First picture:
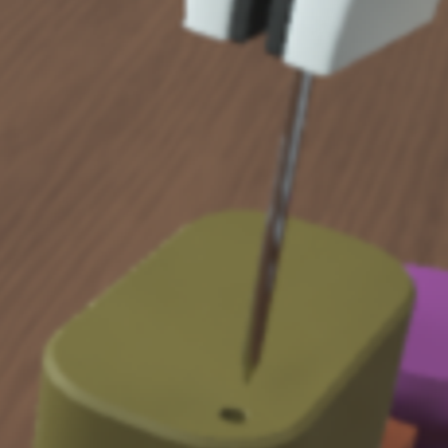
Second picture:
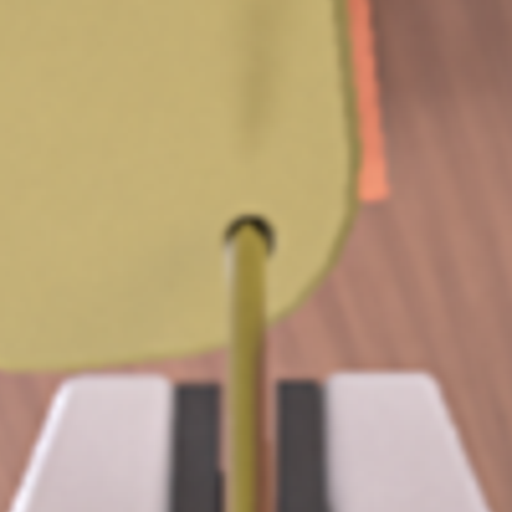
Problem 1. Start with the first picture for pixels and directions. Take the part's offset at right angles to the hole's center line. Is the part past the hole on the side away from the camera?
Yes
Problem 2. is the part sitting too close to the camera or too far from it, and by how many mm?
too far from the camera, 2 mm
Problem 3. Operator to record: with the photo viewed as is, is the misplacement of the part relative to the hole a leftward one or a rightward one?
Rightward
